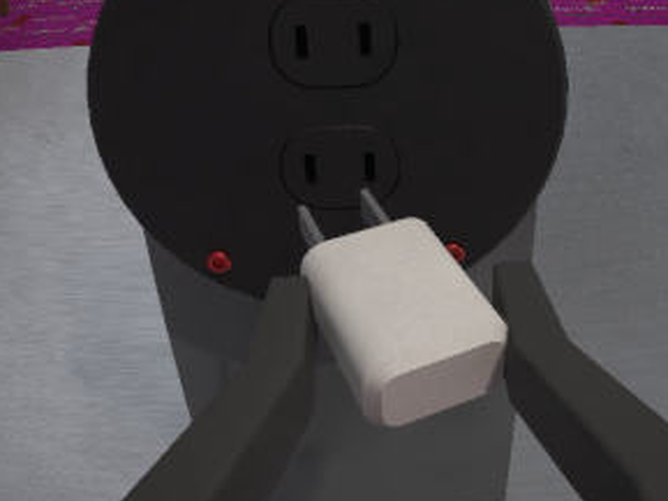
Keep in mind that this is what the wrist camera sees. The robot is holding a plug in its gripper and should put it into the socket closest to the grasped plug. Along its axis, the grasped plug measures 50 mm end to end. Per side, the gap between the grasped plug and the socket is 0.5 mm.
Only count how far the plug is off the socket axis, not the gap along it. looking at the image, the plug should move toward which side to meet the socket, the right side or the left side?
the right side

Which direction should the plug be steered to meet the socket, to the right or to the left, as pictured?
It should be steered to the right.

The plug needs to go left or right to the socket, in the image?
Right

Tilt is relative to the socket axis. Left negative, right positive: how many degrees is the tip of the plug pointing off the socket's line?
-20°

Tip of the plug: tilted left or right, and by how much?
Left by 20°
